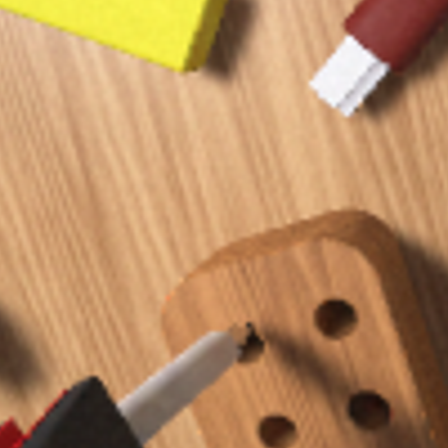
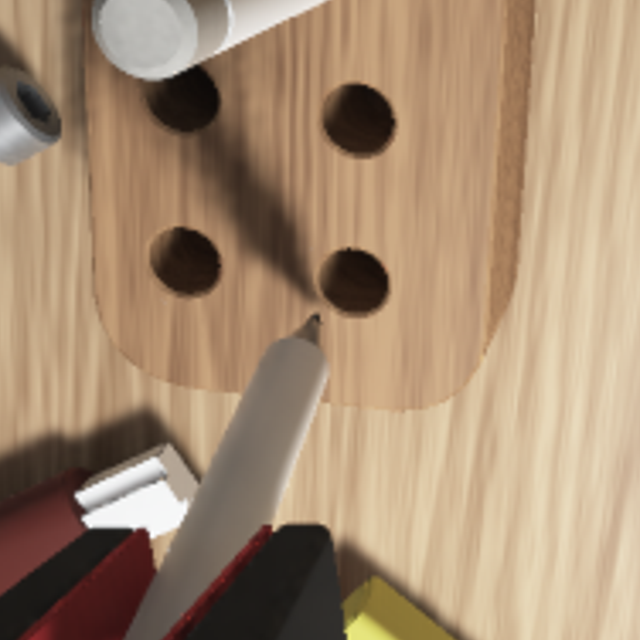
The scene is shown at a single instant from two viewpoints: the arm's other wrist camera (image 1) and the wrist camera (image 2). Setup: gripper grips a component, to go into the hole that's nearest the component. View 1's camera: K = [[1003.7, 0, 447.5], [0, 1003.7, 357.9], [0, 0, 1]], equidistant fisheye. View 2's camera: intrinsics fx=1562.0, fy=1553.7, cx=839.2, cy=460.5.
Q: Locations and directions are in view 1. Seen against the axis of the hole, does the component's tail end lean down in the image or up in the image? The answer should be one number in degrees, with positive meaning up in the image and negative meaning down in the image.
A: +1

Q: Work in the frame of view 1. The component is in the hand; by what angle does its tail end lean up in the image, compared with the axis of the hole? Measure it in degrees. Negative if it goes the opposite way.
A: +1

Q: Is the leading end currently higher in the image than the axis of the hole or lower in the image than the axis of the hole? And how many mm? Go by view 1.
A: higher, 6 mm

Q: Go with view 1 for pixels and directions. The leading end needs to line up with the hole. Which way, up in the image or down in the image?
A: down

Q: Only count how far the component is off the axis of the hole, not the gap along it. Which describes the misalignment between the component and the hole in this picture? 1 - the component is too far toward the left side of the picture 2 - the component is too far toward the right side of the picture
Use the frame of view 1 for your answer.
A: 2

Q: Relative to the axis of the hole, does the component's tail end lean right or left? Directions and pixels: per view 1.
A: left

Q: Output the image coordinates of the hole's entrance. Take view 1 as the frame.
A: [243, 346]

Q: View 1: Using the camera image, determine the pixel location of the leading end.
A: [251, 323]

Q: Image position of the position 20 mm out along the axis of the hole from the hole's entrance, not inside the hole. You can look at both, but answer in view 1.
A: [218, 378]

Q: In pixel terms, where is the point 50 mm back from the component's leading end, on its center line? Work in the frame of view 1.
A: [151, 407]

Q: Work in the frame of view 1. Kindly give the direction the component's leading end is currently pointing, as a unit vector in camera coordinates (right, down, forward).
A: [0.18, -0.32, 0.93]

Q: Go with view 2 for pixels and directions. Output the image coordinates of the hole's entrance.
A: [352, 282]

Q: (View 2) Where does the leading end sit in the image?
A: [317, 315]

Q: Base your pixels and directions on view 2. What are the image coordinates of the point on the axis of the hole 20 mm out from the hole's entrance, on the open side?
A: [315, 328]

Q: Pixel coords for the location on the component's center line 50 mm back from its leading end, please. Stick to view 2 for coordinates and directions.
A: [244, 483]

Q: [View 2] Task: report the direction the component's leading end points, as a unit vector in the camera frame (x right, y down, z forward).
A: [-0.14, -0.45, 0.88]

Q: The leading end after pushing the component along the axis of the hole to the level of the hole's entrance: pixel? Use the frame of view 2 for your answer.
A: [320, 311]

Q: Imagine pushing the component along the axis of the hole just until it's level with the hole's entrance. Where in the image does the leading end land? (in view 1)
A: [253, 321]

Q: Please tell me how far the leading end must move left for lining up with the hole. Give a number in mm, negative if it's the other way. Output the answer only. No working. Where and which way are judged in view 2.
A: -5
